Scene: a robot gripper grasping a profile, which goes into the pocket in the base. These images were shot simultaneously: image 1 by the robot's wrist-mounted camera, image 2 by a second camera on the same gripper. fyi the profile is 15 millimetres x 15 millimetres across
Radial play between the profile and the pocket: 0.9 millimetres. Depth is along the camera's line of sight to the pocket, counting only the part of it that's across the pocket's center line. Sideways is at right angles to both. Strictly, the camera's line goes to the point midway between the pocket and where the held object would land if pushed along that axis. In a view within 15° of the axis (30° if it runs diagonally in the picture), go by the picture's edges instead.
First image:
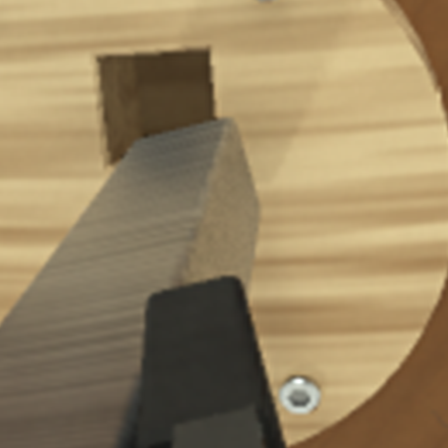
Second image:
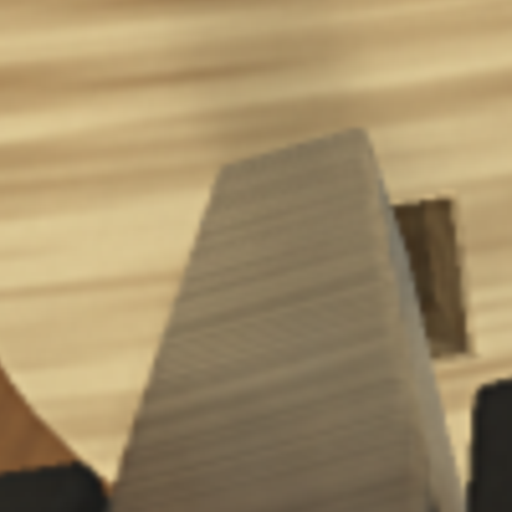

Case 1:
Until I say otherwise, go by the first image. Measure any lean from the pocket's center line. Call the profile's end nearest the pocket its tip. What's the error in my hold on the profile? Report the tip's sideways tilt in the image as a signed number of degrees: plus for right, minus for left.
-6°
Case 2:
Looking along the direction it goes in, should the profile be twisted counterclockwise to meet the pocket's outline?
No.
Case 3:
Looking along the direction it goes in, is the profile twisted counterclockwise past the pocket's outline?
Yes.
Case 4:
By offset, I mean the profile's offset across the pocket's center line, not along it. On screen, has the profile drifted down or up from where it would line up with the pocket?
Down
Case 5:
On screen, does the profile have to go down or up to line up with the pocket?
Up
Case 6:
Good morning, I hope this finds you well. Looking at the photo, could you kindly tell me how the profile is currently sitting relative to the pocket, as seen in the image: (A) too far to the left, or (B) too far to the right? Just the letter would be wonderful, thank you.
B
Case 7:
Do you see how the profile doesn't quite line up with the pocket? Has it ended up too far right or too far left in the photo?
It's ended up too far right.
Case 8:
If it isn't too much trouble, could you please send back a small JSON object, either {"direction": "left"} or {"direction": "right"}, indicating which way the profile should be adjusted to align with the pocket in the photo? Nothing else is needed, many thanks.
{"direction": "left"}
